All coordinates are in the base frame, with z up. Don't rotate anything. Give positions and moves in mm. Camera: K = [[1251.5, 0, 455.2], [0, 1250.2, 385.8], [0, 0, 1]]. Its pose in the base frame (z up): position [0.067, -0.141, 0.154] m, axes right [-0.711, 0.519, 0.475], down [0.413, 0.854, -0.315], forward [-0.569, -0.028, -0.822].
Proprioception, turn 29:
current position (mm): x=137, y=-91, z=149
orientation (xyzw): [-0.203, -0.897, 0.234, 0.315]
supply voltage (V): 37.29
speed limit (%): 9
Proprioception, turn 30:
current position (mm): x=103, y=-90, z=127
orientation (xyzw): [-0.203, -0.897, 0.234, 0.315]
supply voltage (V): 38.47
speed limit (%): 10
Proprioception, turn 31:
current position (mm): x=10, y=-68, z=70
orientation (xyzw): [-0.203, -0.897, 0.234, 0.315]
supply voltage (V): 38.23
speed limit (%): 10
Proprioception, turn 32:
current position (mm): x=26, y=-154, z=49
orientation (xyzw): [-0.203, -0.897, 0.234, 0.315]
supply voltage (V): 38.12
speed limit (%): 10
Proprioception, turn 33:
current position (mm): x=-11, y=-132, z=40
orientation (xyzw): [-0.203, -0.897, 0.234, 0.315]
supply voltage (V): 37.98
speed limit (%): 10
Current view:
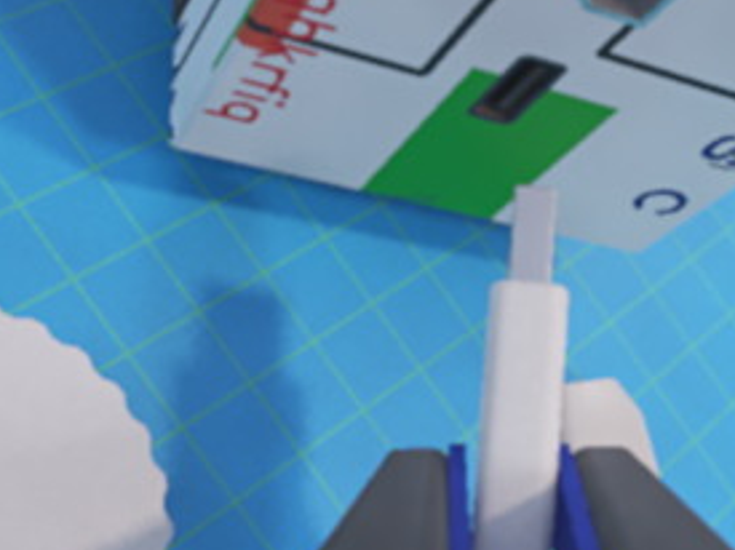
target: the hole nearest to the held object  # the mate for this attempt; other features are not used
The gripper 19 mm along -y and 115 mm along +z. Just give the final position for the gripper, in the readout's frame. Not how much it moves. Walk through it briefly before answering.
Now at x=-11, y=-132, z=40
Move by x=0, y=-19, z=115
x: -11 + 0 = -11
y: -132 - 19 = -151
z: 40 + 115 = 155
Answer: x=-11, y=-151, z=155
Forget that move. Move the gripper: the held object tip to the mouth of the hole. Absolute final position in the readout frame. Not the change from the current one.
x=-20, y=-146, z=38
